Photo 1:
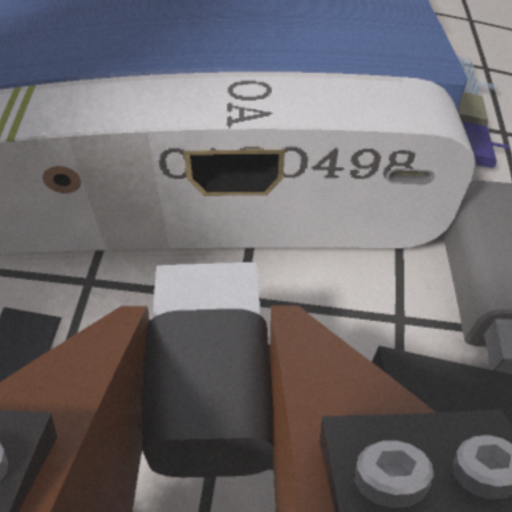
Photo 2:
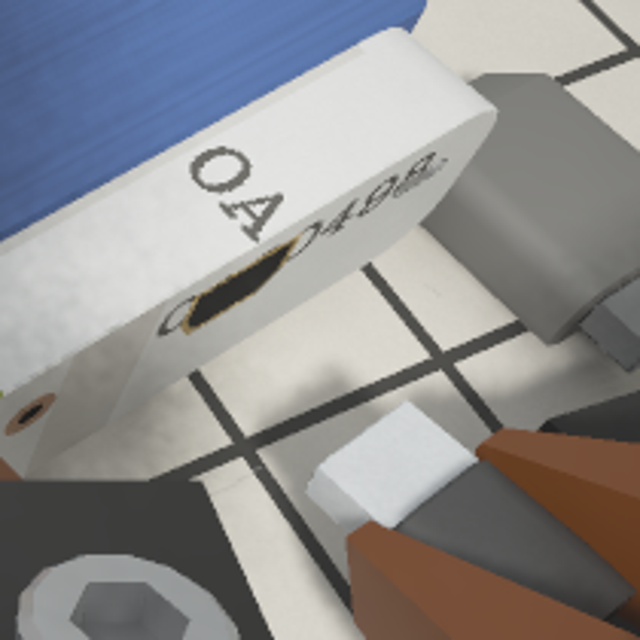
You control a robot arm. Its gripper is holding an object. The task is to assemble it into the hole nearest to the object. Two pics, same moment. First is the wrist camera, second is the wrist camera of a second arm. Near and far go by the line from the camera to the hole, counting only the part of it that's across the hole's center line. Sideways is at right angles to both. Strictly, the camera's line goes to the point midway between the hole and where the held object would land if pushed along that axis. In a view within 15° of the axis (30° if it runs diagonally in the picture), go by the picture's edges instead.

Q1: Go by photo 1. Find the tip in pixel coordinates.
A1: (207, 282)
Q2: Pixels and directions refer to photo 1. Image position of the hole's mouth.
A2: (234, 173)
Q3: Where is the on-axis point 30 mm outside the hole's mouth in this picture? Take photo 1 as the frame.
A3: (233, 306)
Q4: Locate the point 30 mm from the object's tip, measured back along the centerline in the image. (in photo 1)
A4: (209, 450)
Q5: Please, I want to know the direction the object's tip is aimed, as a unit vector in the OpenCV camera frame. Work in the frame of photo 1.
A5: [-0.04, -0.81, 0.59]
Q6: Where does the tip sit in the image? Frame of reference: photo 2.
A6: (350, 453)
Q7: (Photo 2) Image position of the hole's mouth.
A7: (235, 289)
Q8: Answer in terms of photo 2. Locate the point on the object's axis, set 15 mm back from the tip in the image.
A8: (451, 542)
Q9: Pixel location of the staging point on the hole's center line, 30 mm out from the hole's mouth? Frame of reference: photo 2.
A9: (404, 465)
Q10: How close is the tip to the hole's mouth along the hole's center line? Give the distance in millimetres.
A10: 25 mm
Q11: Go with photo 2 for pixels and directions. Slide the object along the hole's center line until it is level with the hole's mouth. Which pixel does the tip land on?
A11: (211, 304)
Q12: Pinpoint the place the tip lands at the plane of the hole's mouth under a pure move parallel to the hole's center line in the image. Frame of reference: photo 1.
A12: (212, 174)
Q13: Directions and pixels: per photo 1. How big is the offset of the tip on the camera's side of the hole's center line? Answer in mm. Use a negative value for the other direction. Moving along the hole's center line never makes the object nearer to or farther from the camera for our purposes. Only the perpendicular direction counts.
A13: 0
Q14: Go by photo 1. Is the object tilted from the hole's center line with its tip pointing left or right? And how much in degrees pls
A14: Left, 2.0 degrees
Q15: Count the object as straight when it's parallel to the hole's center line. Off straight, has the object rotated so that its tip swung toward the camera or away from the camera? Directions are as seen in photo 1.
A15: Away from the camera
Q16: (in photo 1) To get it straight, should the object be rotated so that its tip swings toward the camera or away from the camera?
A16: Toward the camera
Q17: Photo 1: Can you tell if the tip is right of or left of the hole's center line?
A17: Left
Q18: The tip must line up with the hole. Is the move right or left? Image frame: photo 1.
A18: Right
